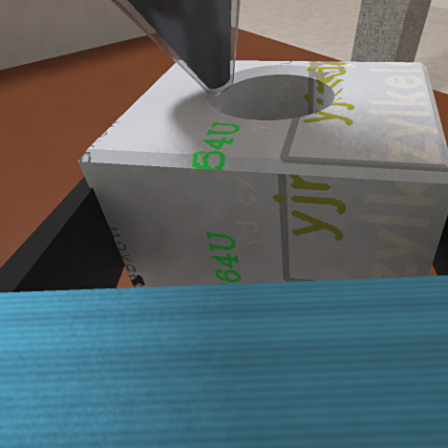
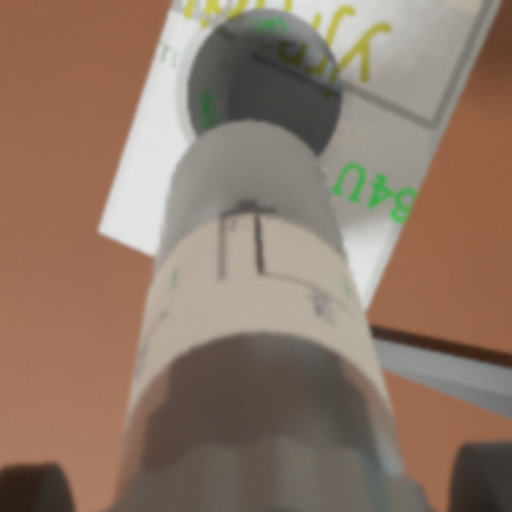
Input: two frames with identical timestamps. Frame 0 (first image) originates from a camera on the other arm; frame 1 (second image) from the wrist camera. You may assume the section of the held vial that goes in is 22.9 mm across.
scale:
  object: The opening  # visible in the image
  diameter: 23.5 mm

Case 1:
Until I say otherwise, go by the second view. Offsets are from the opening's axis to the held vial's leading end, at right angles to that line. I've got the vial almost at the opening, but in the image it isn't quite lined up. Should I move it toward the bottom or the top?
top
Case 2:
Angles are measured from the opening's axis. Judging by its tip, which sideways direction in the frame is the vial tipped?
Left
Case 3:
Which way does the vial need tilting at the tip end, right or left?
Right
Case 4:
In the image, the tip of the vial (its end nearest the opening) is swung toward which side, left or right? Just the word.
left
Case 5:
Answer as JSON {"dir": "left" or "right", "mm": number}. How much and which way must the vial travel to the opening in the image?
{"dir": "right", "mm": 2.4}
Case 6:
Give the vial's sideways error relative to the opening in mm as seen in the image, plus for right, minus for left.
-2.4 mm
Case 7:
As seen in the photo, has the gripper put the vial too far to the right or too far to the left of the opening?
It has put it too far to the left.
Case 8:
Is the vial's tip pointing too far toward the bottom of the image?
No
